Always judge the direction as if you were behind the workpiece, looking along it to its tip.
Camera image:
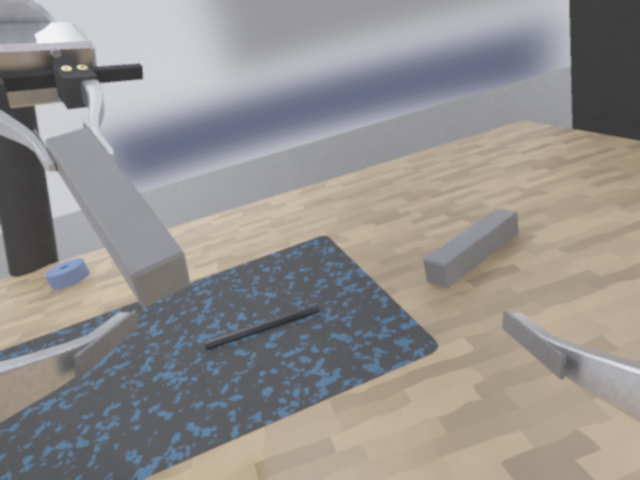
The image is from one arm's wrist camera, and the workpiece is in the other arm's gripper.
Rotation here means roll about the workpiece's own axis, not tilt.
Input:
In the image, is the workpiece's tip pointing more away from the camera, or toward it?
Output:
toward
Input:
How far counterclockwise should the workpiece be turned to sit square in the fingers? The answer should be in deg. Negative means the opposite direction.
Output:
+9
